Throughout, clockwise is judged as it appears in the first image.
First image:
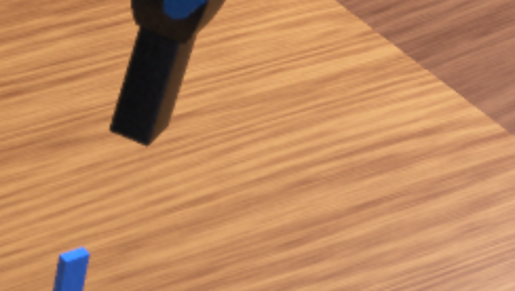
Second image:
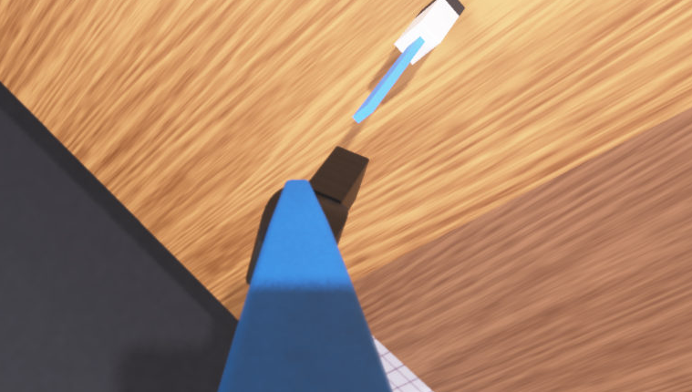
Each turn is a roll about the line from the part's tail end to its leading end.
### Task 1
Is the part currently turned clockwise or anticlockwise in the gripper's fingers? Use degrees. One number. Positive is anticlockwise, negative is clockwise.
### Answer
-15
